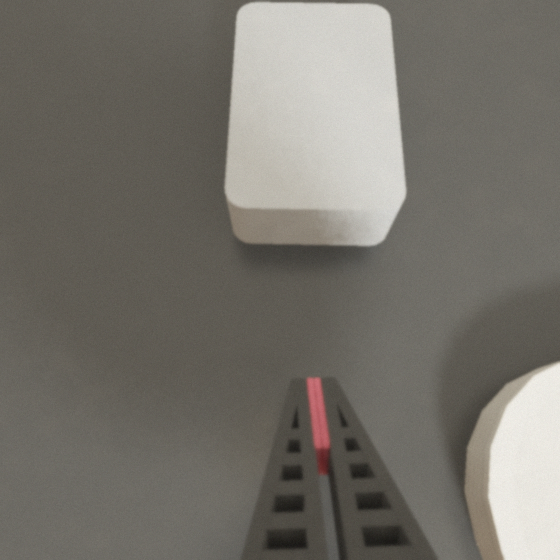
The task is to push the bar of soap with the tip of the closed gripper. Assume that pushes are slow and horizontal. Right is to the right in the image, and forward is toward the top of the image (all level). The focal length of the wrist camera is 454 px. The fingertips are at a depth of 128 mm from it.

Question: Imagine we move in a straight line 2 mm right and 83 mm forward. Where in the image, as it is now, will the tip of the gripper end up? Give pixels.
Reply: (313, 144)

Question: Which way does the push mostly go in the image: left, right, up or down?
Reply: up

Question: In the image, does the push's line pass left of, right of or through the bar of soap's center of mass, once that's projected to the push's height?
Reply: Through it

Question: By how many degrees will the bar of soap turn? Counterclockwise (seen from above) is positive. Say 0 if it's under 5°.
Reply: 0
